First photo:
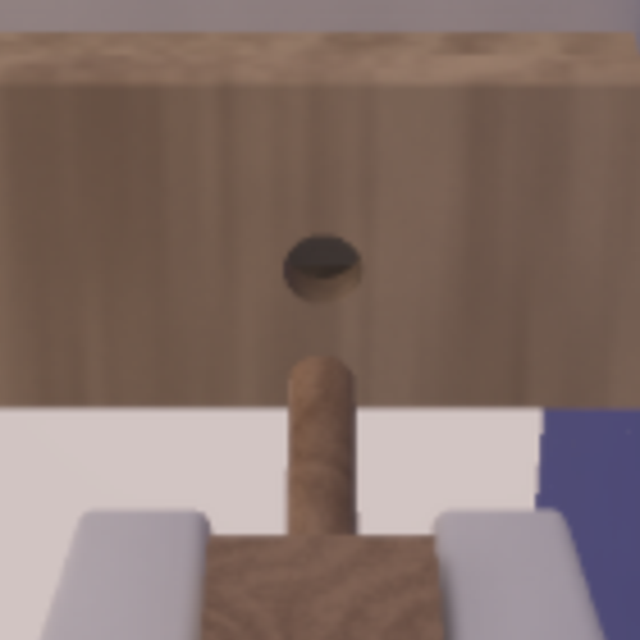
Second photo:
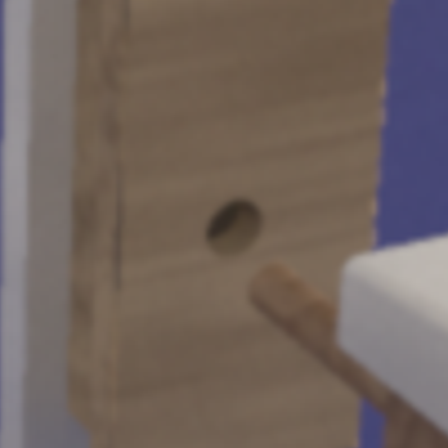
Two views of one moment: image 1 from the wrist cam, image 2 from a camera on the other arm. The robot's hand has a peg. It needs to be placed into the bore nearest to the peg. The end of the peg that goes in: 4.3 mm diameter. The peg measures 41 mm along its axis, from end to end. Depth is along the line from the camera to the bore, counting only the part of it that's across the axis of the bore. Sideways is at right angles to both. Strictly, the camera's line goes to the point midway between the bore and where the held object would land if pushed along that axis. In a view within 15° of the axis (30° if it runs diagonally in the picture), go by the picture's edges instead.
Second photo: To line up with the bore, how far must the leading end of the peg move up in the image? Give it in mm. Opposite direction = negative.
1.8
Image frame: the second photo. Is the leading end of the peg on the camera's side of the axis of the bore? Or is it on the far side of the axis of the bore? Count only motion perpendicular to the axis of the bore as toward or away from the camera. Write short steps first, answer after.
The second photo: tip at (270, 286), bore at (234, 228)
The first photo: tip at (321, 384), bore at (322, 270)
Let g be the gap along the axis, d the offset away from the second photo's camera, and s the offset downward in the second photo
s ≈ 1.8 mm
In the second photo it looks 5.3 mm out along the axis: 0.64 g + 0.77 d = 5.3
In the first photo it looks 7.4 mm out along the axis: 0.48 g - 0.63 d + 0.61 s = 7.4
Solving: g = 10.6 mm, d = -1.9 mm
Answer: camera's side
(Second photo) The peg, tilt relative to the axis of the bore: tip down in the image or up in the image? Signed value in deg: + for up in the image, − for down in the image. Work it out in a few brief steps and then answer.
Tip at (270, 286)
10 mm back along its center line: (335, 340)
If it were straight, that would be at (335, 340)
The difference has a component of 0.0 px down in the image
At about 12.74 px/mm, that's 0.0 / 12.74 = 0.0 mm
Its tail end leans asin(0.0 / 10) = 0° that way
Answer: 0
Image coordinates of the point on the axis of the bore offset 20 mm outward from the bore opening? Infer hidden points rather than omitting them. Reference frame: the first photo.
(323, 425)
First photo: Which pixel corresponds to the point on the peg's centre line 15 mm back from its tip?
(321, 512)
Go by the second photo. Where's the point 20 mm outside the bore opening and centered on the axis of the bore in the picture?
(360, 331)
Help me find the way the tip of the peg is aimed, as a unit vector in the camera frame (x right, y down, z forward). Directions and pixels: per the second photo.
[-0.42, -0.39, 0.82]
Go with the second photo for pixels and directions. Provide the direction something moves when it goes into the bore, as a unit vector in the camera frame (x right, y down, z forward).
[-0.42, -0.39, 0.82]
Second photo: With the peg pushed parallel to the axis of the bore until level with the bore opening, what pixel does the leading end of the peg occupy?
(206, 233)
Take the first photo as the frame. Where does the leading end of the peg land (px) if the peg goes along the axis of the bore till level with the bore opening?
(321, 304)
